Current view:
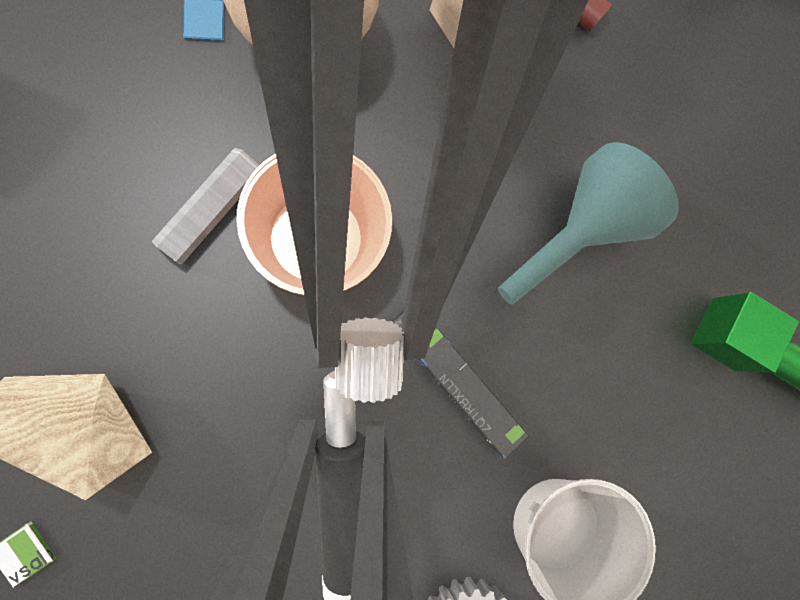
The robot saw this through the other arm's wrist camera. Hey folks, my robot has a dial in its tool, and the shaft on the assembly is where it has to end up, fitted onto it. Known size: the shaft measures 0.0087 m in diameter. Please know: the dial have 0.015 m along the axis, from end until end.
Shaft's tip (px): (338, 375)
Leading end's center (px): (368, 384)
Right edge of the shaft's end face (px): (348, 374)
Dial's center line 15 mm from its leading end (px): (370, 333)
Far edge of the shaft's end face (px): (338, 370)
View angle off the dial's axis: 59.1°
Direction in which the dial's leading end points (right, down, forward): [-0.05, 0.92, 0.39]
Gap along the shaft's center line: 2.1 mm
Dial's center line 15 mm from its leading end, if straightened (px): (368, 333)
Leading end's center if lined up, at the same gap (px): (338, 368)
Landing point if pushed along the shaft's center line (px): (368, 391)
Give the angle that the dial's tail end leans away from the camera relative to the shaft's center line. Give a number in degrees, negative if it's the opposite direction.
0.3
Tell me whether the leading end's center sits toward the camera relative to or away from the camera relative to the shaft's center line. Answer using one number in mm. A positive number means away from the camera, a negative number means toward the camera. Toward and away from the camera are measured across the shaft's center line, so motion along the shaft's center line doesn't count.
-9.2
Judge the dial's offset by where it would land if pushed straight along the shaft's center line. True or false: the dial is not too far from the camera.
True
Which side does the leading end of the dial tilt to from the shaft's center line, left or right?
Left
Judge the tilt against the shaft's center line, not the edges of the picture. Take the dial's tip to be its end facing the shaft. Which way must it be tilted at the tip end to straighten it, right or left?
right
